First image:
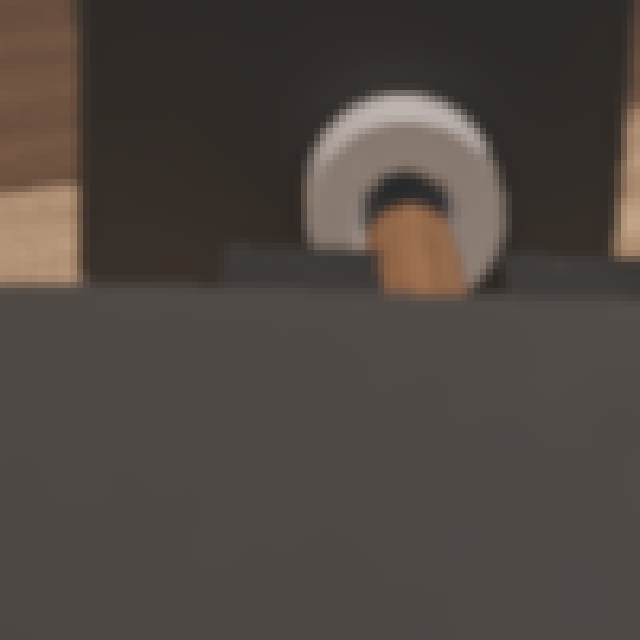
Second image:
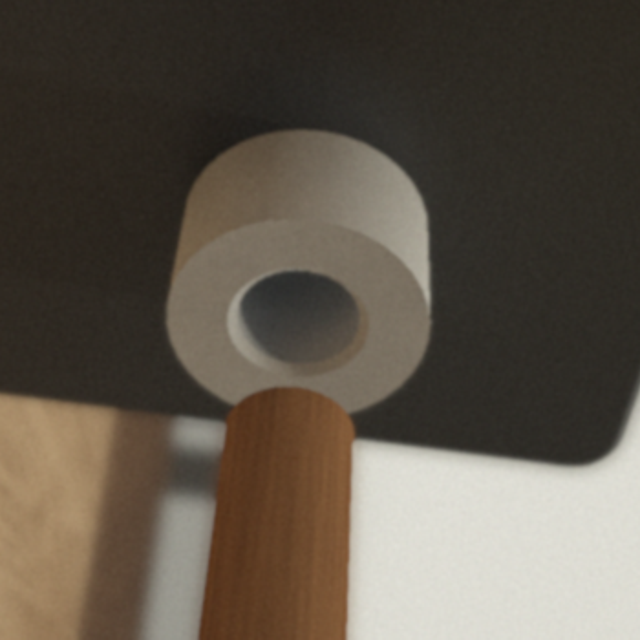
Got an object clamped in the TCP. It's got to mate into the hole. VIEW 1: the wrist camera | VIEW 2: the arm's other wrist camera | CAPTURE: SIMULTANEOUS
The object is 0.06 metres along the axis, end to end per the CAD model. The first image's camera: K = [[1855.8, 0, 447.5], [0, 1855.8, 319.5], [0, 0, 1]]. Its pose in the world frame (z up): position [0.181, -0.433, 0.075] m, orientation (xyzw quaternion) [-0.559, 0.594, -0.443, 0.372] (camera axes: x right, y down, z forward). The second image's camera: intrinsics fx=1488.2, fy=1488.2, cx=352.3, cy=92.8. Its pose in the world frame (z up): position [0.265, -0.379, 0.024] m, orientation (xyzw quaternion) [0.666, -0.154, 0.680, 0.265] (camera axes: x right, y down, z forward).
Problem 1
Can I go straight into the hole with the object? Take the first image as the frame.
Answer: Yes. It's lined up and straight, so push it straight in.

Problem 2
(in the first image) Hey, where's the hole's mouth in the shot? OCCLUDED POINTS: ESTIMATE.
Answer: (406, 217)

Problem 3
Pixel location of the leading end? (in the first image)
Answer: (409, 247)

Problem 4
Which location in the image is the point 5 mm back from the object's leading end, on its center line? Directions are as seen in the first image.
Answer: (412, 266)

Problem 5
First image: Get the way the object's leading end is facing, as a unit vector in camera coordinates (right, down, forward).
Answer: [-0.07, -0.33, 0.94]

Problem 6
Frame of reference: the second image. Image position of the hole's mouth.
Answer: (298, 324)

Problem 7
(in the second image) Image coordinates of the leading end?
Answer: (290, 422)

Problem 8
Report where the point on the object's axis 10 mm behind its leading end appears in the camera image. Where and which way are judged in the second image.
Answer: (279, 554)

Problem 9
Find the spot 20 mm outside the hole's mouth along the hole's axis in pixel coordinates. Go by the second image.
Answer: (278, 570)

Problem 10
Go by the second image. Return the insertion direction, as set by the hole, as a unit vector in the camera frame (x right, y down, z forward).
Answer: [0.02, -0.54, 0.84]

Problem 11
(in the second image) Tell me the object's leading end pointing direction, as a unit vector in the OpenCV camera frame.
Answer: [0.02, -0.54, 0.84]

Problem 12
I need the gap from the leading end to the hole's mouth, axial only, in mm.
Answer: 9.1

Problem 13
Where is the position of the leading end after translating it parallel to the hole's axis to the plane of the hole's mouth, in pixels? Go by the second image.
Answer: (298, 322)

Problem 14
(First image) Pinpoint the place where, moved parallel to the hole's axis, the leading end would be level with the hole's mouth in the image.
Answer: (405, 217)
